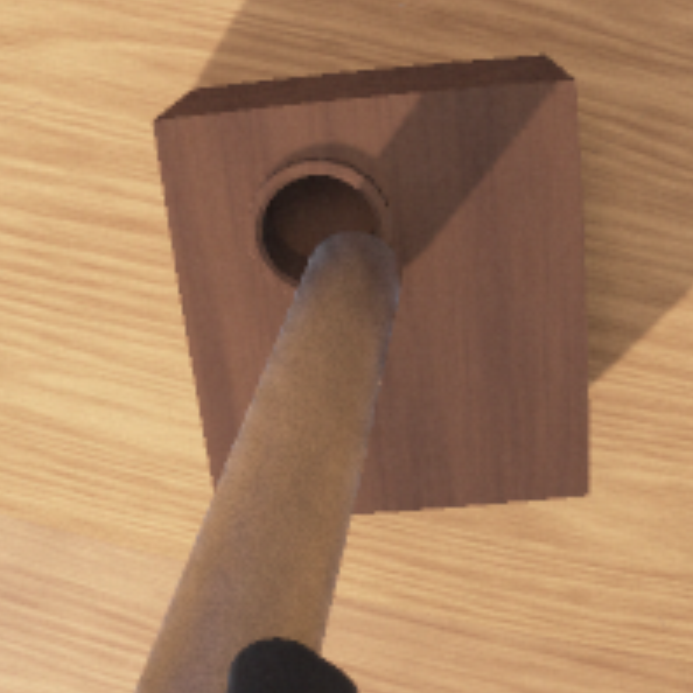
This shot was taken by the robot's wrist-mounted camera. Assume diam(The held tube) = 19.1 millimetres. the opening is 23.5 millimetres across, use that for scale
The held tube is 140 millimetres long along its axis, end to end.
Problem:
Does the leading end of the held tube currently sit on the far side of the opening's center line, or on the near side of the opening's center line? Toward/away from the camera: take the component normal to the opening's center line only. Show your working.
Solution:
Tip at [355, 275], opening at [318, 232]
Gap along the axis ≈ 5.0 mm
Pushed straight in, it lands at [355, 267]
Its miss has a component of 28.2 px to the far side
Scale that way ≈ 4.72 px/mm
Offset = 28.2 / 4.72 = 6.0 mm
=> far side

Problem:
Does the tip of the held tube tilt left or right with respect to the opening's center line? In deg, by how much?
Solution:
right, 4°

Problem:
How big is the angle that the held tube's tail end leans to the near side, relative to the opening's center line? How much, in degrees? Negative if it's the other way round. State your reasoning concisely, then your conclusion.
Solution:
If it were straight, the held tube would be seen about 18° from end-on
It's seen about 26° from end-on
Its tail end leans 26 - 18 = 8° to the far side, so its tip points to the near side
=> -8

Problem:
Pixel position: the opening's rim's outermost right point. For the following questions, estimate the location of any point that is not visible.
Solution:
[375, 242]

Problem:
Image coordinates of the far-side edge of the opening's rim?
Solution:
[309, 286]

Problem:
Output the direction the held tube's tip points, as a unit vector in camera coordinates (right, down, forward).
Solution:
[0.15, -0.45, 0.88]

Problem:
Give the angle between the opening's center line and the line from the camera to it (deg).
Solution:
16°

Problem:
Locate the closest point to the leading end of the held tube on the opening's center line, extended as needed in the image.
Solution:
[316, 239]
